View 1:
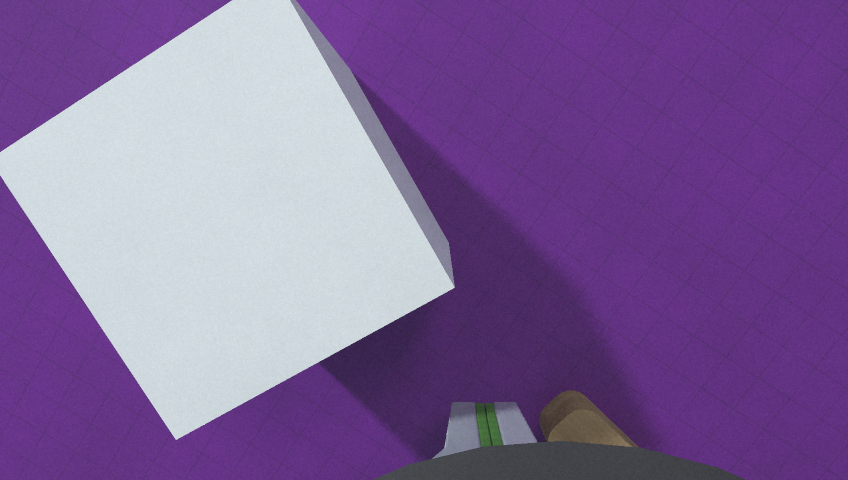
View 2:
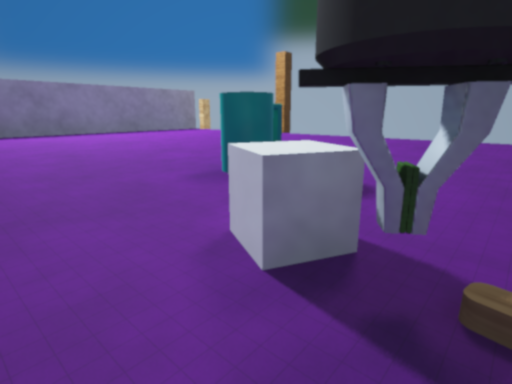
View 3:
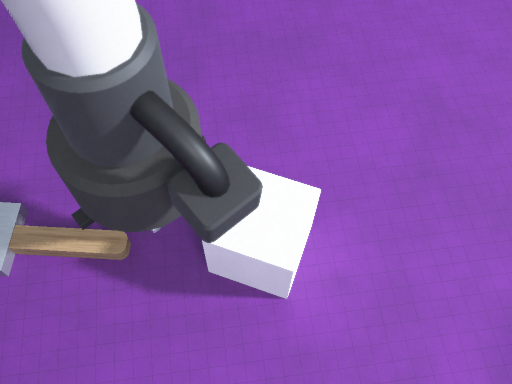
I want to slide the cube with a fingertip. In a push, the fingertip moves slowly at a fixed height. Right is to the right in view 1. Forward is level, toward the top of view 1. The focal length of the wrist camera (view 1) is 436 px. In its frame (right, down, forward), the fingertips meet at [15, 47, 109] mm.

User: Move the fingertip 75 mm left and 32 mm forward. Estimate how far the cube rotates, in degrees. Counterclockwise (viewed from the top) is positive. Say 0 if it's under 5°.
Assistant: -39

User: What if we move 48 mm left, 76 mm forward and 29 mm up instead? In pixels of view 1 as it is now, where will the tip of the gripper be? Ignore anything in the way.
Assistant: [219, 91]

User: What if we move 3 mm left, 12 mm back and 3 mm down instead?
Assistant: [471, 463]
